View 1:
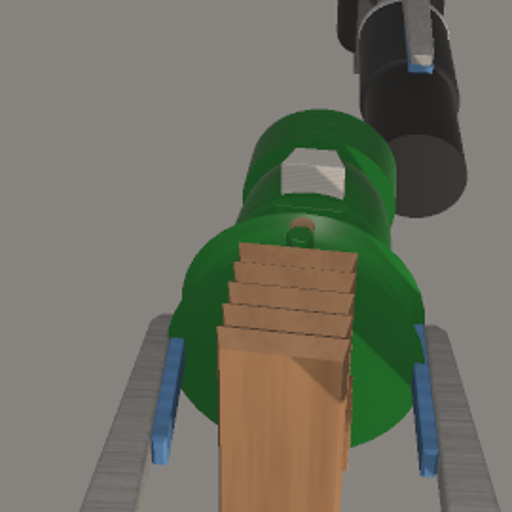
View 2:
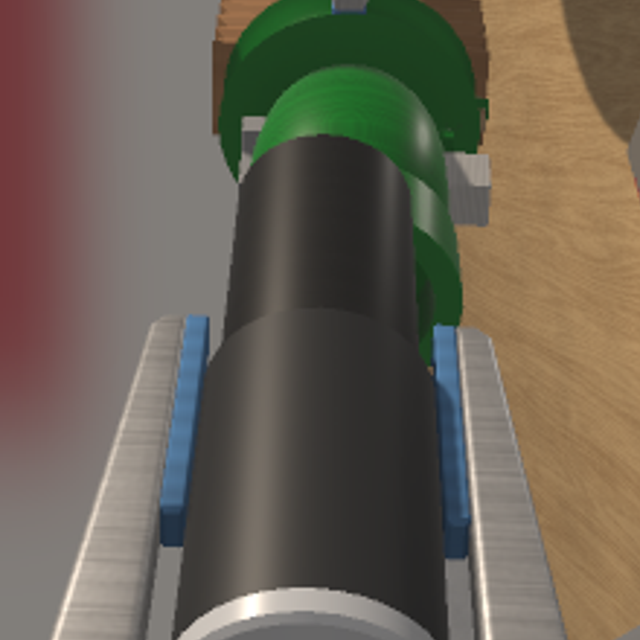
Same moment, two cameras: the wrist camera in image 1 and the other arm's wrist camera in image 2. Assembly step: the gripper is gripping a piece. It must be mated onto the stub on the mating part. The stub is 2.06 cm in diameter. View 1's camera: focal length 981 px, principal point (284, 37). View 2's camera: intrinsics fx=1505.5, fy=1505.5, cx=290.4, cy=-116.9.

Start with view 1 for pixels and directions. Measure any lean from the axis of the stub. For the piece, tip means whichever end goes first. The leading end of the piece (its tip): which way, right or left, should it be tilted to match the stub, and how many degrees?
Left, 3.3°
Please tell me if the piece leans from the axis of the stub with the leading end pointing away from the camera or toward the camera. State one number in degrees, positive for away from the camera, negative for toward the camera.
+0.2
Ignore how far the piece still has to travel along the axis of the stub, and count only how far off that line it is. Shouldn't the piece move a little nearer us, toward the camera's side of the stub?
No
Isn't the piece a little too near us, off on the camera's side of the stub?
Yes
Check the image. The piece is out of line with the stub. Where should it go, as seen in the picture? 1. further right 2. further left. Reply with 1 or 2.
1
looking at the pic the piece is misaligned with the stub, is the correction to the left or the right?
to the right
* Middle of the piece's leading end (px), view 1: (323, 171)
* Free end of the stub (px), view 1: (416, 177)
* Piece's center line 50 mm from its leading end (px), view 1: (295, 353)
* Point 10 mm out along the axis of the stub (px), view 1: (419, 206)
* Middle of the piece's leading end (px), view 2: (348, 304)
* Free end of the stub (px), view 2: (324, 205)
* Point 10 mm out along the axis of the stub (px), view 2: (326, 154)
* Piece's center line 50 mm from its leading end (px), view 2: (349, 98)
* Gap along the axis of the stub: 0.46 cm
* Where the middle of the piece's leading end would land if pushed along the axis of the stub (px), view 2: (347, 330)
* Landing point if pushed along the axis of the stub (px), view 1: (323, 158)
